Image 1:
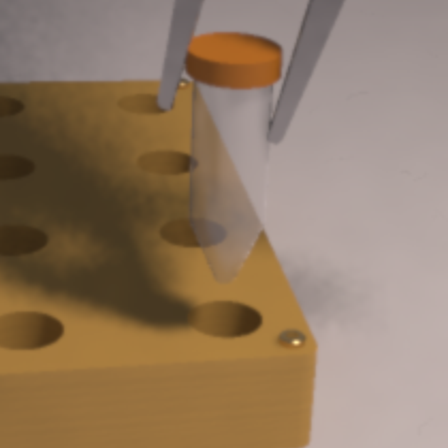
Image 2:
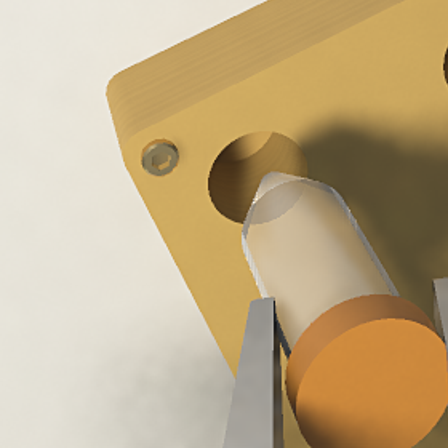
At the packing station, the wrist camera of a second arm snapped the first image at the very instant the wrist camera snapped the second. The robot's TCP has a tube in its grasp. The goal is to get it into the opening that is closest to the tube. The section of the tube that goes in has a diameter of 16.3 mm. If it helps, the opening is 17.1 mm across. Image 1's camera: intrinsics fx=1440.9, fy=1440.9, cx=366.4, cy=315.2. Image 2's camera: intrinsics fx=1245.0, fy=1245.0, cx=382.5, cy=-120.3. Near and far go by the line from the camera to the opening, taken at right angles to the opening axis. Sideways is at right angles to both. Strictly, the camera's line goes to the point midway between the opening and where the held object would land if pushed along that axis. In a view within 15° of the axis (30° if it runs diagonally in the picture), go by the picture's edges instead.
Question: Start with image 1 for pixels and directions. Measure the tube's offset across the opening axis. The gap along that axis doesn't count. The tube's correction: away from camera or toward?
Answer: Away from the camera.
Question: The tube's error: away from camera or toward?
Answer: Toward the camera.
